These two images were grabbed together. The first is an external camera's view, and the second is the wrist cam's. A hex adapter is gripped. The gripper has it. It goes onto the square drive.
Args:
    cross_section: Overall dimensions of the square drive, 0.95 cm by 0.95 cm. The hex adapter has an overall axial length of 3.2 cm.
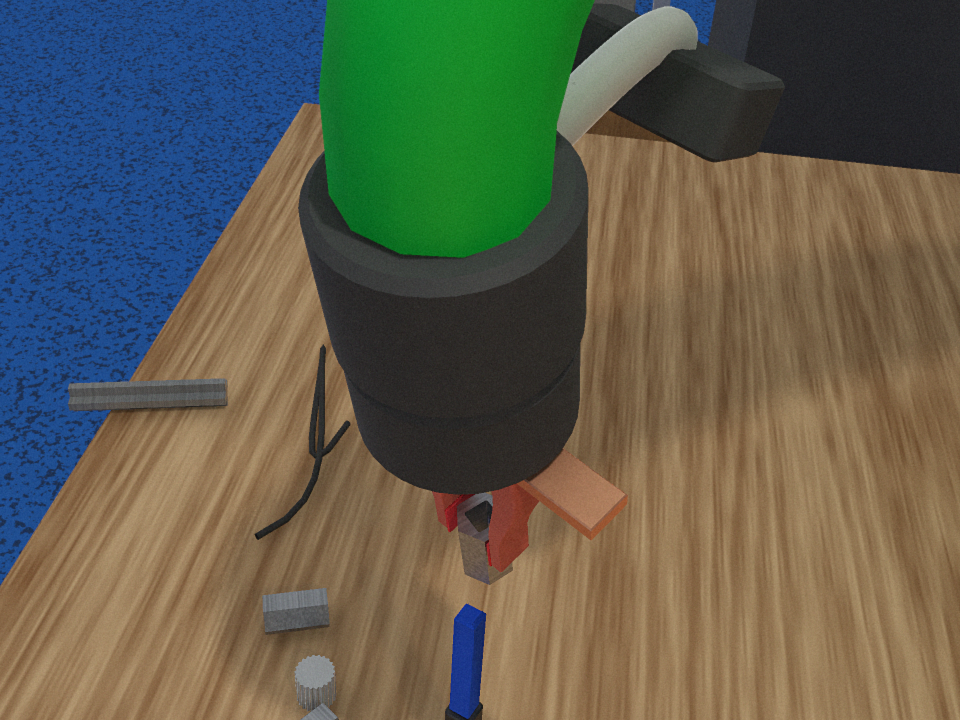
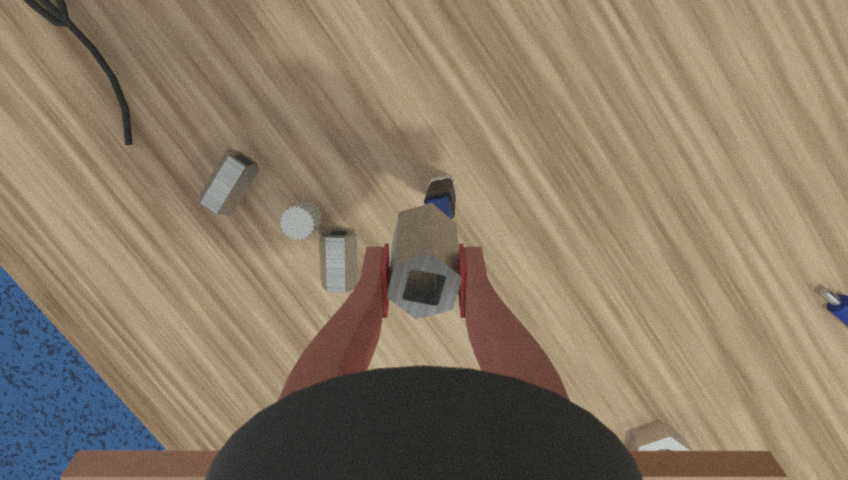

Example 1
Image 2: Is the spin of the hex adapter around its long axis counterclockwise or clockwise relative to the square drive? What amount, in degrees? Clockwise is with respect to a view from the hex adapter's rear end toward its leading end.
clockwise, 26°

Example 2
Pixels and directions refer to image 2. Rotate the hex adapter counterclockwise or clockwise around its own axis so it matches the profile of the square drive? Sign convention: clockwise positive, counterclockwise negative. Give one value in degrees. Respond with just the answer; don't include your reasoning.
-26
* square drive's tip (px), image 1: (470, 613)
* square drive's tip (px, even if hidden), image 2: (432, 243)
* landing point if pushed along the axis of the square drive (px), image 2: (428, 216)
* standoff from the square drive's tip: 22 mm
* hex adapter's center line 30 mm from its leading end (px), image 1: (483, 519)
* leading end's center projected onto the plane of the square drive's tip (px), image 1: (485, 597)

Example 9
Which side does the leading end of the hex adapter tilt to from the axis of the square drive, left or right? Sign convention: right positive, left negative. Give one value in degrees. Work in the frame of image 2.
-4

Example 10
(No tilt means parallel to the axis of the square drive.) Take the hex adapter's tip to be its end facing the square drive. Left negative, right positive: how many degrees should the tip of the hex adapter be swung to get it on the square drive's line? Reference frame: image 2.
4°
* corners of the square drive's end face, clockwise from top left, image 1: (467, 602), (484, 611), (473, 625), (456, 616)
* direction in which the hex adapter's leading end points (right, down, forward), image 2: [0.00, -0.47, 0.88]
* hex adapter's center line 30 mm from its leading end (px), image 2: (424, 283)

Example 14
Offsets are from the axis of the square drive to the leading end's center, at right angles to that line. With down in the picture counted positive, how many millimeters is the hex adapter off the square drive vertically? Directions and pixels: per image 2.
-10 mm
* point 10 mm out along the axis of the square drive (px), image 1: (471, 597)
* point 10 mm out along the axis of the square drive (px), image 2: (430, 251)

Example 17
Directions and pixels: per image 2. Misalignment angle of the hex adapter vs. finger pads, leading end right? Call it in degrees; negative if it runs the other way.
0

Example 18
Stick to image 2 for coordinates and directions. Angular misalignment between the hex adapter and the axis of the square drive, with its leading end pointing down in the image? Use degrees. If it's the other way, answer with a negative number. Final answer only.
-13

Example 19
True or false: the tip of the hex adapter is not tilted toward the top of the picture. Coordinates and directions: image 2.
False
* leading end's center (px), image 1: (487, 560)
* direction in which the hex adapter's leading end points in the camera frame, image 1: [0.07, 0.63, 0.77]
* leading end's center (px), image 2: (424, 232)

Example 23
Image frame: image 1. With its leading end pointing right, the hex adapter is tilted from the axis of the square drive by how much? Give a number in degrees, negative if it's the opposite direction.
6
